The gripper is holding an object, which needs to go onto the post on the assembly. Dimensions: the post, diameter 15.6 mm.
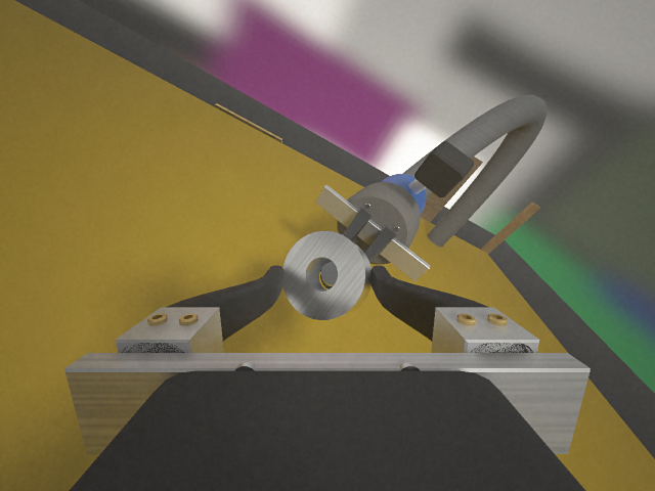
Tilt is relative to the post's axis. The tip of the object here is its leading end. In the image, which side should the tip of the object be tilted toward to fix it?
Left
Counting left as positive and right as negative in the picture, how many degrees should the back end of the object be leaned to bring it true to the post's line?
-20°
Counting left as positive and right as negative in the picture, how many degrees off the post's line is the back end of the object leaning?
20°
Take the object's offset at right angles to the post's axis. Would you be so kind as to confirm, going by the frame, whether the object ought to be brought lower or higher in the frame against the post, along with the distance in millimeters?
Higher, 3.1 mm
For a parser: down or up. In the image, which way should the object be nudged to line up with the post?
up
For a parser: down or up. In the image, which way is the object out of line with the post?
down
